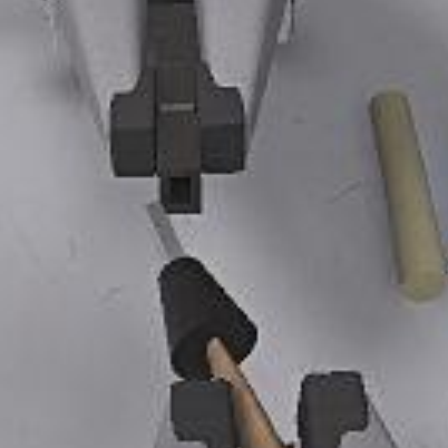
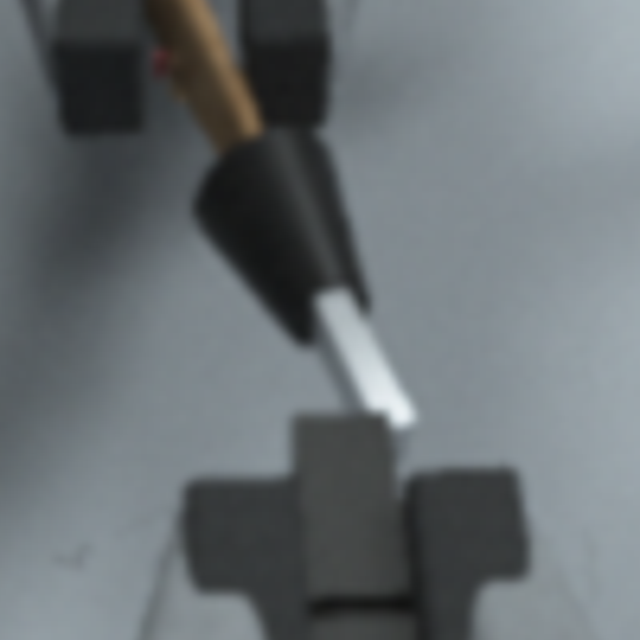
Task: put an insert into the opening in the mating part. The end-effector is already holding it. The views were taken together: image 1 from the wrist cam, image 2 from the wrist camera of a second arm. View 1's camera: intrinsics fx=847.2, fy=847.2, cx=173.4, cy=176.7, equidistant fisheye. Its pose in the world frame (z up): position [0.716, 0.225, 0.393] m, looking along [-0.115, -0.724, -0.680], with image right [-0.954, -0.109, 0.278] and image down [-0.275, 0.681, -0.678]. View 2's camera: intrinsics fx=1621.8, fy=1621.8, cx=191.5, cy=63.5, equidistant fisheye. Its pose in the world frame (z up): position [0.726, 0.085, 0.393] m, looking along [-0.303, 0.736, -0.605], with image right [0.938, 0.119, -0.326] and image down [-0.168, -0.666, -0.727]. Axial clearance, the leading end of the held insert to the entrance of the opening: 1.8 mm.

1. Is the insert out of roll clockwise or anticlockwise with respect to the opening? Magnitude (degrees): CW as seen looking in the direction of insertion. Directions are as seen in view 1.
Hard to tell from this view: somewhere between 25.0° clockwise and 5.0° anticlockwise. A closer look or another angle would help.
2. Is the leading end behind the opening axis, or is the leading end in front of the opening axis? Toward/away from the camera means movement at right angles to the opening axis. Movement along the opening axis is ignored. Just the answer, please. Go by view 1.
behind
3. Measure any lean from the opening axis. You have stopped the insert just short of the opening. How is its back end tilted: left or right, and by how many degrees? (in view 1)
Right, 17.3°
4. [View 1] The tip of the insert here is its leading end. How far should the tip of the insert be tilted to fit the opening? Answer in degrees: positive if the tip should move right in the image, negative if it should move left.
+17.3°
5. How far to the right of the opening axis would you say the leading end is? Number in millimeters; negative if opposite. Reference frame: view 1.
-3.9
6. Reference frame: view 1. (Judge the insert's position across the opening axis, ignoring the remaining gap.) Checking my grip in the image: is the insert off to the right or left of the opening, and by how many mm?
Left, 3.9 mm
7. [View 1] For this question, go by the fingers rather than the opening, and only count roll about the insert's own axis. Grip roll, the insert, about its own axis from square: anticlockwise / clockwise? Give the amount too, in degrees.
Hard to tell from this view: somewhere between 27.0° clockwise and 4.0° anticlockwise. I'd look again from closer, or from another side.
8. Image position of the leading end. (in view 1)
(152, 214)
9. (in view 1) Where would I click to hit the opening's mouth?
(180, 192)
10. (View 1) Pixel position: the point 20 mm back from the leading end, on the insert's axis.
(202, 324)
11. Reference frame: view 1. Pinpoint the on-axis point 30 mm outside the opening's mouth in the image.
(188, 374)
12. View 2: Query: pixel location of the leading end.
(395, 447)
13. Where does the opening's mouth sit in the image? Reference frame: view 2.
(338, 452)
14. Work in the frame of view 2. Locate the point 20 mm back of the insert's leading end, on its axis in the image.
(285, 230)
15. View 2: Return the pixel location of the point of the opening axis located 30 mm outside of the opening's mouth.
(306, 116)
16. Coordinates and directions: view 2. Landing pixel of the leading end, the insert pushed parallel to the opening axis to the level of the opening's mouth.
(397, 470)
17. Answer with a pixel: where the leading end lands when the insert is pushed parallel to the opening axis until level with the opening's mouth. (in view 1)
(152, 205)
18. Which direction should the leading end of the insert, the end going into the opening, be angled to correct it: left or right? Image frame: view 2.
left
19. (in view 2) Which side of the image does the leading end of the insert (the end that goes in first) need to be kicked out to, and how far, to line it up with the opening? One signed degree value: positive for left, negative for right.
17.2°
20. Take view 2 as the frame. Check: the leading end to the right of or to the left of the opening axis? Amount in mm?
3.6 mm right
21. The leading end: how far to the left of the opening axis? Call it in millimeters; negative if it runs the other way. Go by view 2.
-3.6
